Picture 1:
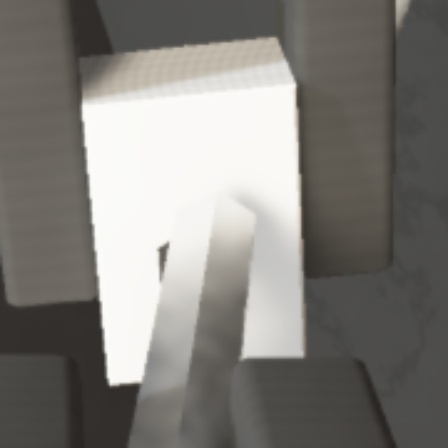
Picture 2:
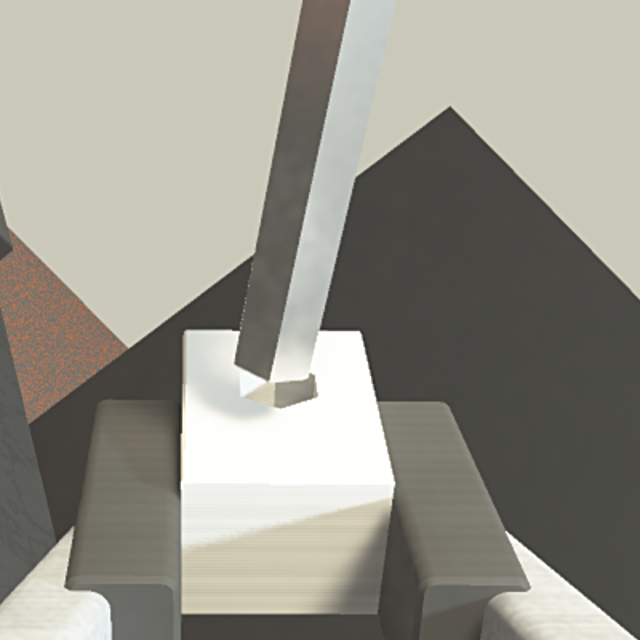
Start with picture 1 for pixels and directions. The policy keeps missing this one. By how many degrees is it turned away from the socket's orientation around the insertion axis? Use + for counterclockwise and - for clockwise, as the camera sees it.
-7°
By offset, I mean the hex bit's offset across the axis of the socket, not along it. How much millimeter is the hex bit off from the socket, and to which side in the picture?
2.0 mm to the right
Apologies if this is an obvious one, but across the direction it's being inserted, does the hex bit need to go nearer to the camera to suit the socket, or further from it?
further
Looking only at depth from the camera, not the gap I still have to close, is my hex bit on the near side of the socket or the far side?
It's on the near side.
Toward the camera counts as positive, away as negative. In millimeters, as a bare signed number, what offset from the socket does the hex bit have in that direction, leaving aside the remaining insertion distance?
5.3
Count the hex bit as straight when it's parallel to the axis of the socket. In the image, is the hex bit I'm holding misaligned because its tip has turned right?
Yes
